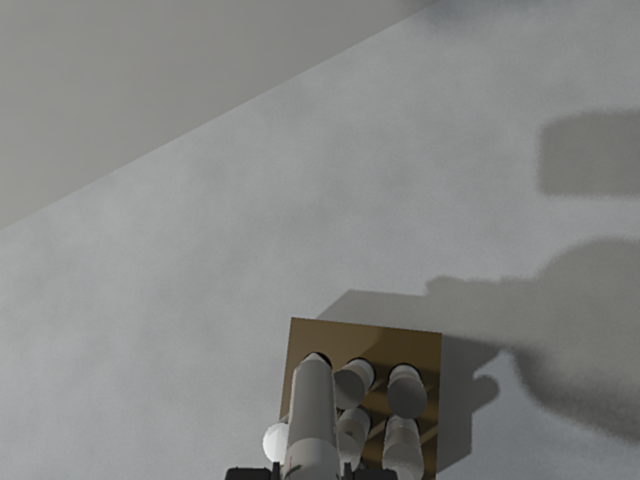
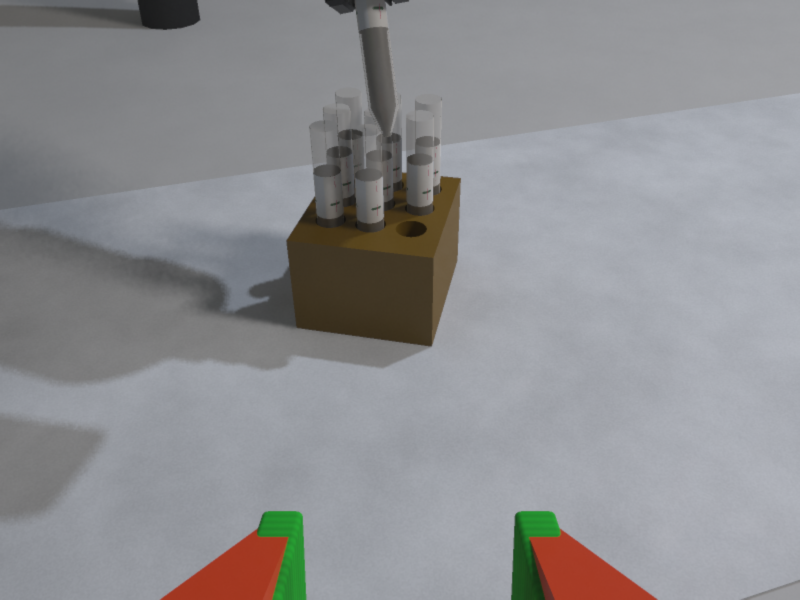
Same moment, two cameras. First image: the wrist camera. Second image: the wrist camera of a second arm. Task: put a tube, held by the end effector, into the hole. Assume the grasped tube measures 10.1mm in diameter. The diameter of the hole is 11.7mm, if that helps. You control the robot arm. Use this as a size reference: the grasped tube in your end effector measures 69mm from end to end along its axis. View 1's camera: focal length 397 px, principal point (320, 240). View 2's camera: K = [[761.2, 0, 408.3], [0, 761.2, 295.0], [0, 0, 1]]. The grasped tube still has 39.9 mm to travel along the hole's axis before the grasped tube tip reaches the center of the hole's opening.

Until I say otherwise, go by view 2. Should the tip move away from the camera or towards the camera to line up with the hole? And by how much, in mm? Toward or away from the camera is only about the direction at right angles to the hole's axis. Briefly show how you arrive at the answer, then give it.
View 2: tip at (387, 136), hole at (411, 228)
View 1: tip at (313, 357), hole at (316, 368)
Let g be the gap along the axis, d the offset away from view 2's camera, and s the offset to the right in view 2
s ≈ -8.1 mm
In view 2 it looks 31.0 mm out along the axis: 0.85 g + 0.53 d + 0.01 s = 31.0
In view 1 it looks -2.9 mm across the axis (down is positive): 0.96 d - 0.29 s = -2.9
Solving: g = 40.0 mm, d = -5.5 mm
=> away, 5.5 mm
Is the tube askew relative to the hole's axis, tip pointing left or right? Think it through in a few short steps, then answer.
Tip at (387, 136)
30 mm back along its center line: (375, 45)
If it were straight, that would be at (385, 47)
The difference has a component of 10.7 px left
At about 3.1 px/mm, that's 10.7 / 3.1 = 3.5 mm
Its rear end leans asin(3.5 / 30) = 7° that way, so its tip points right
=> right
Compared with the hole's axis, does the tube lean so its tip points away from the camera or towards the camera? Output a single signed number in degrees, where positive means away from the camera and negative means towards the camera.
-30
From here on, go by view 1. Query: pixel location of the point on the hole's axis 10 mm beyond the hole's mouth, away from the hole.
(310, 371)
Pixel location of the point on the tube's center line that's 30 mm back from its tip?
(312, 441)
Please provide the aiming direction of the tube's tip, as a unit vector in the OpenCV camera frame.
[-0.01, -0.26, 0.96]
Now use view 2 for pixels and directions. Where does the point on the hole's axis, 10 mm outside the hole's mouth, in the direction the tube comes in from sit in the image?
(411, 205)
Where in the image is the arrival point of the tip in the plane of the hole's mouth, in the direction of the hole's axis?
(389, 237)
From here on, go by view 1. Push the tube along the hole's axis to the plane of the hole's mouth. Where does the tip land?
(336, 350)
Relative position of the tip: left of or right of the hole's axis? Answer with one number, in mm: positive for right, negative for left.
7.3
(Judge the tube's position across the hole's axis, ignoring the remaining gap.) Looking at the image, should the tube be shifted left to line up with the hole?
Yes
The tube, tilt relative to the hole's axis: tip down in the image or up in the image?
up
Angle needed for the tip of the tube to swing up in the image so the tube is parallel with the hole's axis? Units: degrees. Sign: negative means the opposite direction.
-28
